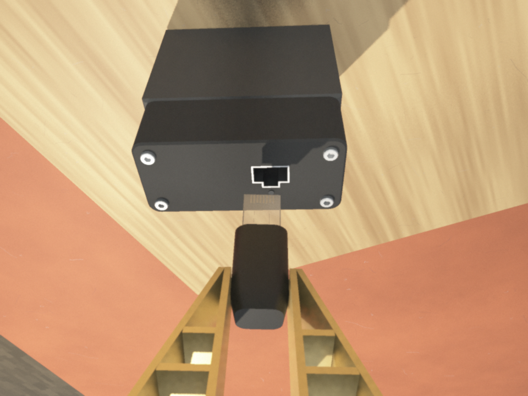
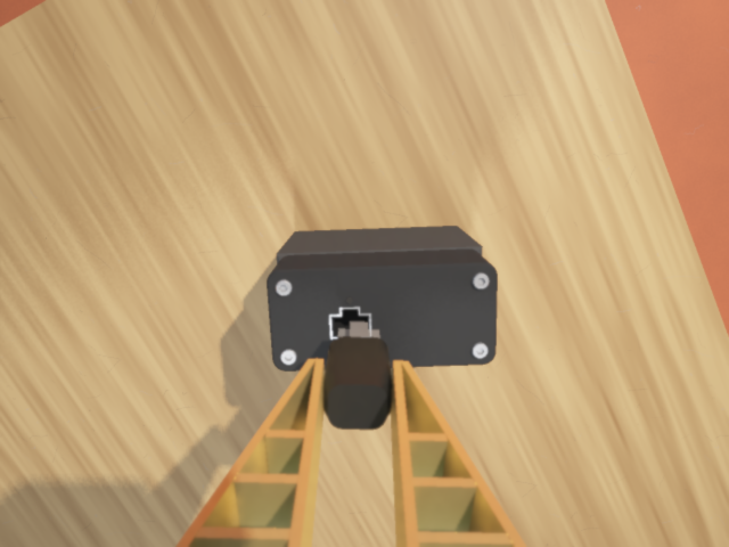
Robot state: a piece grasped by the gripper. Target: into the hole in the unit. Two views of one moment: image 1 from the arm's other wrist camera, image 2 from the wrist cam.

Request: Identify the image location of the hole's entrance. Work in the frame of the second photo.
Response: (350, 326)
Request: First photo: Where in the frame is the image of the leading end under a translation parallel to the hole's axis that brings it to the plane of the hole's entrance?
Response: (262, 174)
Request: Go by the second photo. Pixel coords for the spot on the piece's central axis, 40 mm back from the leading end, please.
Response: (357, 402)
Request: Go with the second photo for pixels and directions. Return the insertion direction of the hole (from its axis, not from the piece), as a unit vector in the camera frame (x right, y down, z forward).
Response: [0.00, -0.23, 0.97]
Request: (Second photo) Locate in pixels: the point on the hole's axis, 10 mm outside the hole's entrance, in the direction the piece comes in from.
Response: (349, 336)
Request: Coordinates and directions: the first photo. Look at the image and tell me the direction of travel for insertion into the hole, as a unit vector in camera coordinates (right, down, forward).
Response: [0.01, -0.72, 0.70]
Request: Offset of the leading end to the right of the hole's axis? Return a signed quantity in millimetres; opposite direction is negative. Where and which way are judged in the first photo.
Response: -3
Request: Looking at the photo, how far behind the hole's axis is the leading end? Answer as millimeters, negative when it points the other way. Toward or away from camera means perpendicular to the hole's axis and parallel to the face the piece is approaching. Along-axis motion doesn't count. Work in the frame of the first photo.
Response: 0
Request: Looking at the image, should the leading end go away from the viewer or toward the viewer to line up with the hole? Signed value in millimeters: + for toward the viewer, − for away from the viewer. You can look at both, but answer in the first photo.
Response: 0
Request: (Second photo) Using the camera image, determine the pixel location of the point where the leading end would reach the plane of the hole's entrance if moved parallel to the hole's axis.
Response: (359, 326)
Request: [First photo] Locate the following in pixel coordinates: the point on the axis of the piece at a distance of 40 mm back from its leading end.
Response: (259, 310)
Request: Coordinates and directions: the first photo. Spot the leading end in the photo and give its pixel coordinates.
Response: (262, 201)
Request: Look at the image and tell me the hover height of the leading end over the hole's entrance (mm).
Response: 13 mm
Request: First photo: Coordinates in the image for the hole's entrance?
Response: (270, 174)
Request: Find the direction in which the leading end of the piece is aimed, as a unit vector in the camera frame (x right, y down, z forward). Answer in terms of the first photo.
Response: [0.02, -0.72, 0.70]
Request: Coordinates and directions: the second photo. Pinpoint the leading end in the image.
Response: (358, 339)
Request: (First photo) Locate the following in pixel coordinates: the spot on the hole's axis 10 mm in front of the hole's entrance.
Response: (270, 195)
